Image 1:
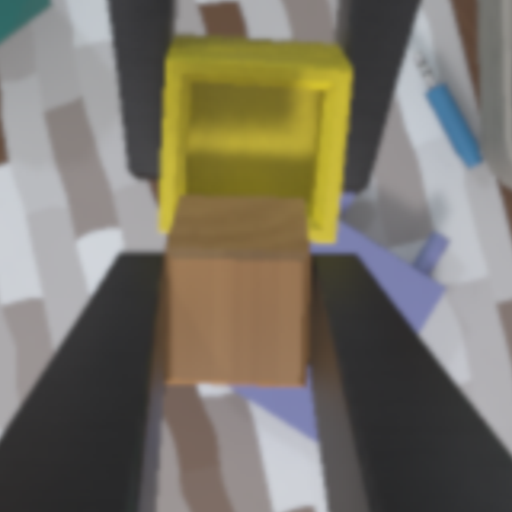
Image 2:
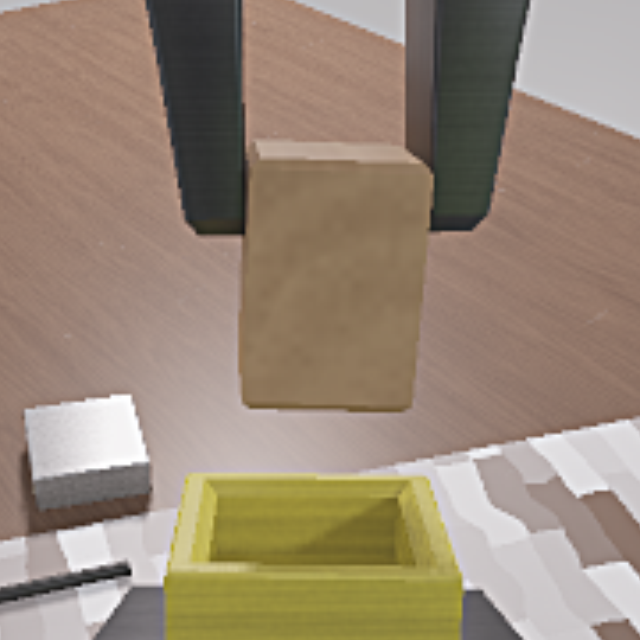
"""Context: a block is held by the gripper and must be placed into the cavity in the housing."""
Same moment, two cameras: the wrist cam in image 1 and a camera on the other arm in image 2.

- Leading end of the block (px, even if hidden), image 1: (241, 253)
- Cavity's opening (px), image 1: (253, 152)
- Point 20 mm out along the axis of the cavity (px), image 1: (256, 195)
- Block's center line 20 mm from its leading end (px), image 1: (237, 309)
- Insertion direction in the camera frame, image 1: [0.03, -0.24, 0.97]
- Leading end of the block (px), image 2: (319, 388)
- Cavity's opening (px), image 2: (310, 518)
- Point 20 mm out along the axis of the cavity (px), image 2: (314, 312)
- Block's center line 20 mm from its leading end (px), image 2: (331, 189)
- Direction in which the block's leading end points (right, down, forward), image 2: [-0.04, 0.93, 0.36]
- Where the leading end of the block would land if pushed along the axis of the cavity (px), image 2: (317, 476)
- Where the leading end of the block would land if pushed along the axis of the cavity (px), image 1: (240, 229)
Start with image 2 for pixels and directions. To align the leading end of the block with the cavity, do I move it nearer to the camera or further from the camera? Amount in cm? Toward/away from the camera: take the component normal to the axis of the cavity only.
Nearer, 1.2 cm
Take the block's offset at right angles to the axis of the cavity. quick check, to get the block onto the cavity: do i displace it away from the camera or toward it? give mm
toward the camera, 12 mm
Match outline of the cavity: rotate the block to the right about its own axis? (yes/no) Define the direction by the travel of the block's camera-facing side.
No
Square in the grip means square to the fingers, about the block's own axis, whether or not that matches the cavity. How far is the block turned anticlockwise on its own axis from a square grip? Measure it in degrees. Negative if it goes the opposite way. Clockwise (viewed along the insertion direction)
-0.1
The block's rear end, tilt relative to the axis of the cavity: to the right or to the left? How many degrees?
Right, 2.1°
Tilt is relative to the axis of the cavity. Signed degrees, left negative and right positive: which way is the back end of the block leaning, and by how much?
+2.1°
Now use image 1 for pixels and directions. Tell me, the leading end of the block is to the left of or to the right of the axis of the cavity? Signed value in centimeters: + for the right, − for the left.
-0.2
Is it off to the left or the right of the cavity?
left
